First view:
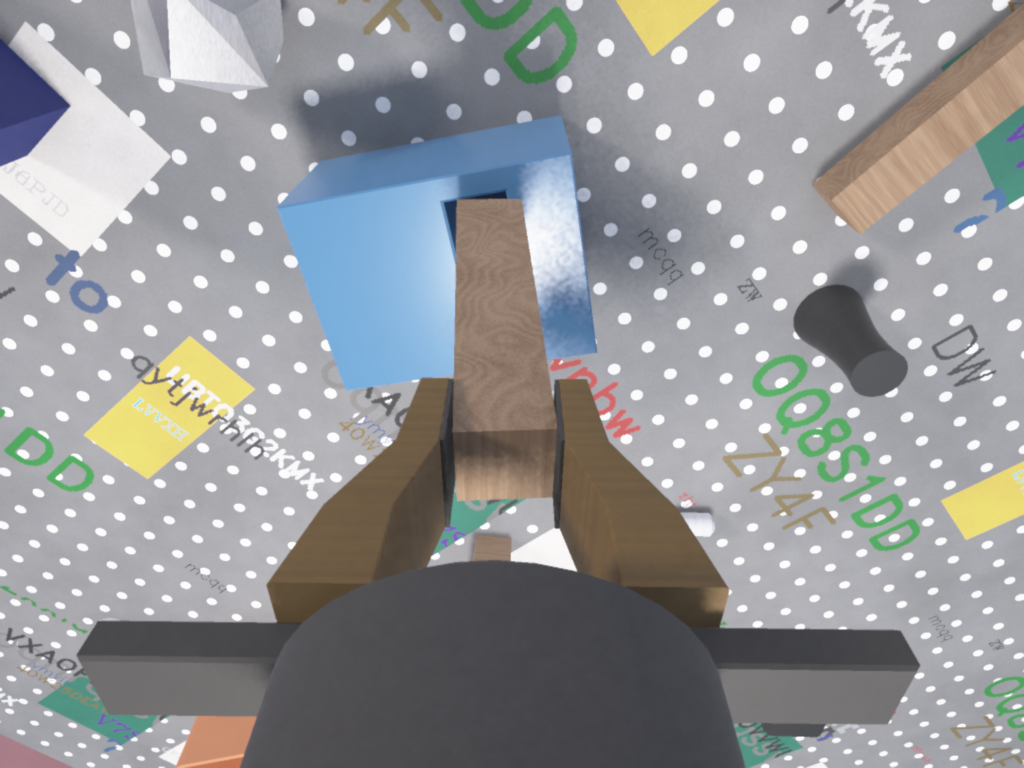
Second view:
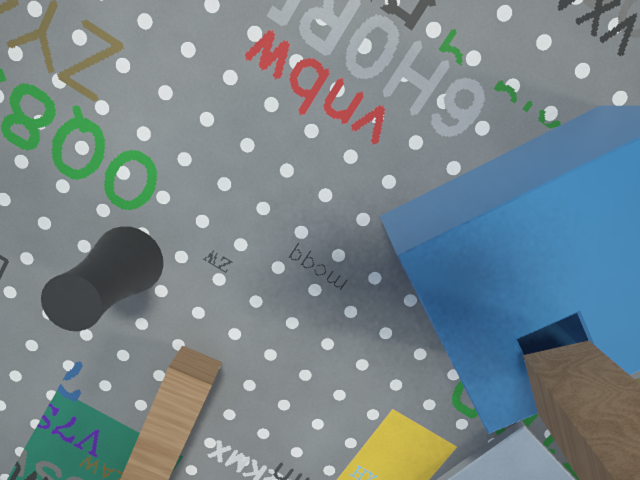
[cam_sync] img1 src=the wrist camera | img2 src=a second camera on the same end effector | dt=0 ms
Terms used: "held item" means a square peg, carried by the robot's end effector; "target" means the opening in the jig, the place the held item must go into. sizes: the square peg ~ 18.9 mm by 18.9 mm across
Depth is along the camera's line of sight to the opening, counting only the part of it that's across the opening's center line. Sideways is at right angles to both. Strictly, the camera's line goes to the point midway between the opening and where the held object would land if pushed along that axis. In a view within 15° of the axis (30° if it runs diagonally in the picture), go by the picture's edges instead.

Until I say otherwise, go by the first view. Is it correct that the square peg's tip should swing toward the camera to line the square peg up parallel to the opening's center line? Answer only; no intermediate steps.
No

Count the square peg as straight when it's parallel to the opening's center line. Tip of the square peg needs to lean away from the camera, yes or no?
Yes

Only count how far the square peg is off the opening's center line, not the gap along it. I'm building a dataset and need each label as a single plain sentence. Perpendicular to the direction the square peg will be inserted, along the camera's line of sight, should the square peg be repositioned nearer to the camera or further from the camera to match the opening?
It should be repositioned further from the camera.

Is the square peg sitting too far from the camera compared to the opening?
No

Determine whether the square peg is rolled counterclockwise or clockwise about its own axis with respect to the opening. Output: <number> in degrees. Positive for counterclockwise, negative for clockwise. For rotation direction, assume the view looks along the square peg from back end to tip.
-11

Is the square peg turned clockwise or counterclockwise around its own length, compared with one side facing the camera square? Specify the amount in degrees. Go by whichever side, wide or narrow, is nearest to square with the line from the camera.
Clockwise, 3°

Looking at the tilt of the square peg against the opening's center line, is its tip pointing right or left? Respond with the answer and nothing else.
Left

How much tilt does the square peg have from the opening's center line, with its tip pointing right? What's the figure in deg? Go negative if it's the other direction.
-4
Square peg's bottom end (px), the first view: [489, 228]
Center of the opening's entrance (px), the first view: [480, 227]
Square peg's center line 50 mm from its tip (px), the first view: [496, 325]
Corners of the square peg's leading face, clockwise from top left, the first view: [456, 199], [521, 198], [520, 256], [459, 257]
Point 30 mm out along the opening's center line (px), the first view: [475, 265]
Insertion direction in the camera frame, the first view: [0.01, -0.54, 0.84]
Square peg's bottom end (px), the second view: [563, 377]
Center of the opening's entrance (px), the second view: [559, 353]
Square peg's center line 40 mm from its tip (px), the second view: [630, 456]
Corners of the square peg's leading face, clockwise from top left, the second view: [523, 355], [589, 340], [603, 399], [537, 413]
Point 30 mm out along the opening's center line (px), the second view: [612, 410]
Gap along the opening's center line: 9 mm
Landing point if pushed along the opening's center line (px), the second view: [550, 363]
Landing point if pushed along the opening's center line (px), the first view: [490, 219]
